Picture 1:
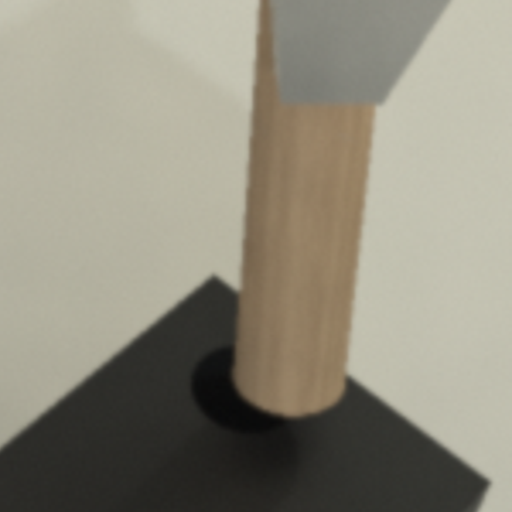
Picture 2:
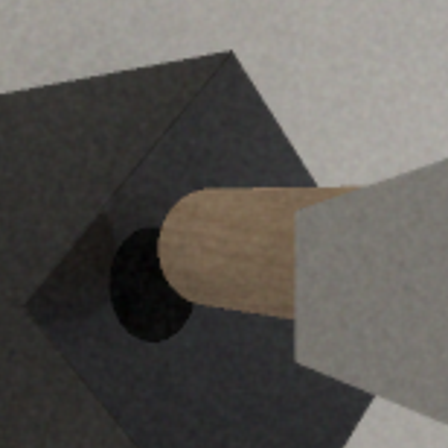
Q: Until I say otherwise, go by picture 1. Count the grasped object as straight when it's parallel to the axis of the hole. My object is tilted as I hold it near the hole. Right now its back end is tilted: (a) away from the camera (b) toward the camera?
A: a
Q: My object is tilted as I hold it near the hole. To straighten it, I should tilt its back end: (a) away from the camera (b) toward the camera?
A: b
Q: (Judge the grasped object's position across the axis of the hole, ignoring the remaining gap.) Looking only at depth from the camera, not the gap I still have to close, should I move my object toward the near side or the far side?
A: Toward the far side.
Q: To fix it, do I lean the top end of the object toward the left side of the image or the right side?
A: Right side
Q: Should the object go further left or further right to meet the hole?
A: left
